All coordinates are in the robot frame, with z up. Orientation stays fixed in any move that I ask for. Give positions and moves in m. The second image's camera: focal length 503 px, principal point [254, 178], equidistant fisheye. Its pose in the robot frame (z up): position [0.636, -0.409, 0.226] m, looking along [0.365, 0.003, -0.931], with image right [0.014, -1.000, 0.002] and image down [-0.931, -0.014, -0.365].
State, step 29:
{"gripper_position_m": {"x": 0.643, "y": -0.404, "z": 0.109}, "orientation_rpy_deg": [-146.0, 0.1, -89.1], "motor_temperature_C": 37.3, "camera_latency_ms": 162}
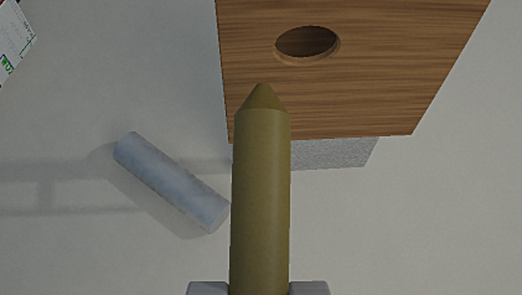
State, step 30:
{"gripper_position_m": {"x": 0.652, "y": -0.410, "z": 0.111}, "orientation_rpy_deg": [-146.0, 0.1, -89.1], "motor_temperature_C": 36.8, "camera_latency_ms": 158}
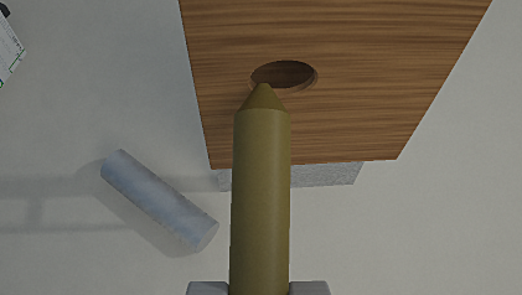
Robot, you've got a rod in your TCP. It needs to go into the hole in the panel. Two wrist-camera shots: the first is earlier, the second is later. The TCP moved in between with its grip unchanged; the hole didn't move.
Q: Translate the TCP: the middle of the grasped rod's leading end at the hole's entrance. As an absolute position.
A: {"x": 0.653, "y": -0.415, "z": 0.112}

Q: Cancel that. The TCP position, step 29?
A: {"x": 0.643, "y": -0.404, "z": 0.109}

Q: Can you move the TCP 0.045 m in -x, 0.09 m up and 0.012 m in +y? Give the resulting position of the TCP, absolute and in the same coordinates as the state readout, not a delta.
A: {"x": 0.607, "y": -0.398, "z": 0.201}
